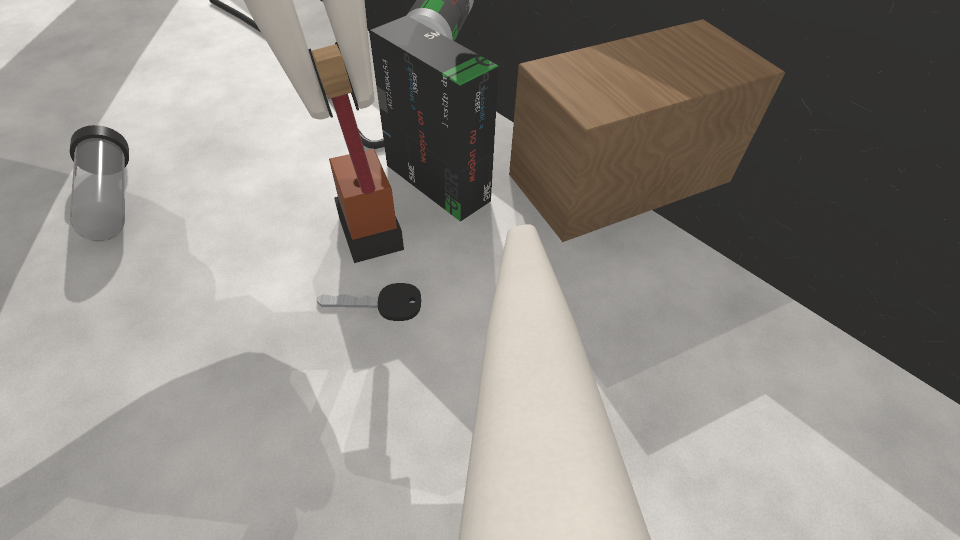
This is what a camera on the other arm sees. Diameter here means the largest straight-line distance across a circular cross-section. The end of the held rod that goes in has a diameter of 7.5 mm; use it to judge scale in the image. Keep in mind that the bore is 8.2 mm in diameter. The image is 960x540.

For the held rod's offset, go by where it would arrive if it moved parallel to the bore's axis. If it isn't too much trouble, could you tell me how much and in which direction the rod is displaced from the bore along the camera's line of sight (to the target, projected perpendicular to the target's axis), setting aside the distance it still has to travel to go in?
9 mm toward the camera
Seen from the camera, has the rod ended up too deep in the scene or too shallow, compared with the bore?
Too shallow
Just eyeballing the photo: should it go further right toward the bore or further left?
It should go further left.
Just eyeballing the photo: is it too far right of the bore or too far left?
It's too far right.
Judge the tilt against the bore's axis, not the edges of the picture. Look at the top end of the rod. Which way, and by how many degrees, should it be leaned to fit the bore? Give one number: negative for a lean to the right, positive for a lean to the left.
-6°
